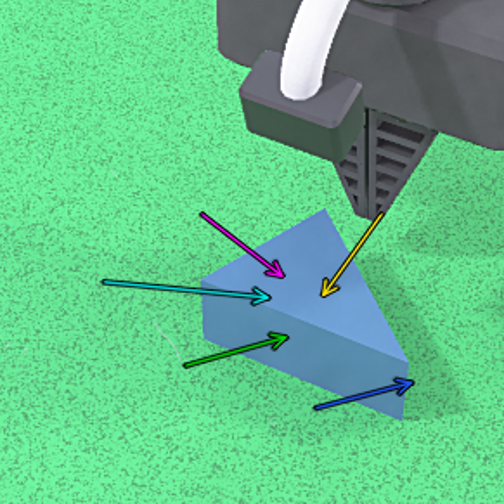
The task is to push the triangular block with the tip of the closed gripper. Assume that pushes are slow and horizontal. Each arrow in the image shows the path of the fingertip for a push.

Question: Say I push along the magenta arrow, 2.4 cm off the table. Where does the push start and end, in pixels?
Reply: From (202, 214) to (281, 275)

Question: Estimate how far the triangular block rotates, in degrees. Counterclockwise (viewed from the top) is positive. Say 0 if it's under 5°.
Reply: 0
